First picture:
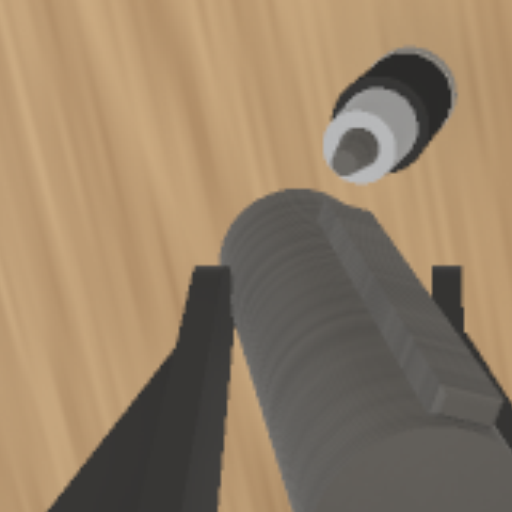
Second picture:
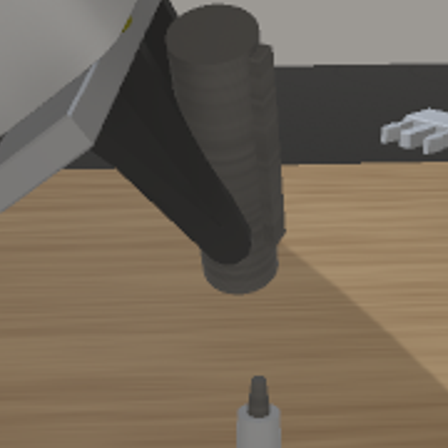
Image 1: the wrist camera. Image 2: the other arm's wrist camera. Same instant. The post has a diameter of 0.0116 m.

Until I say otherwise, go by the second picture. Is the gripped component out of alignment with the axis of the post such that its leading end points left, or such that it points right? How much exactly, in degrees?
right, 4.5 degrees
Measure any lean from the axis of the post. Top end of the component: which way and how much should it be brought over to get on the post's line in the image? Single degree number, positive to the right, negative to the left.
4.5°
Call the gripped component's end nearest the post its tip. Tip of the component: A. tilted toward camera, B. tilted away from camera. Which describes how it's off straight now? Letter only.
B
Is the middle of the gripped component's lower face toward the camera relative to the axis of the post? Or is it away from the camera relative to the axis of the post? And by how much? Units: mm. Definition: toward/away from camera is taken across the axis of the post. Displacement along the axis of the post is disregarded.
0 mm
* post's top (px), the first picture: (343, 163)
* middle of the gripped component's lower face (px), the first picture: (294, 259)
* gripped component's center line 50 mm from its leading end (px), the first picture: (398, 478)
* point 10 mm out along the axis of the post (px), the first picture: (325, 183)
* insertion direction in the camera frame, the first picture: [0.16, -0.28, 0.95]
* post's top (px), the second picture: (258, 378)
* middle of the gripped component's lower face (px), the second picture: (240, 267)
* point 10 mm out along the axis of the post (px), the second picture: (258, 340)
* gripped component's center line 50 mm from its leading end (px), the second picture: (217, 72)
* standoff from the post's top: 28 mm
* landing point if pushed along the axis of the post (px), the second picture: (241, 379)
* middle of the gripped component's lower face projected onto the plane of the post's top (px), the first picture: (351, 193)
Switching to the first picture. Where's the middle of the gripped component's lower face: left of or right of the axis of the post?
right
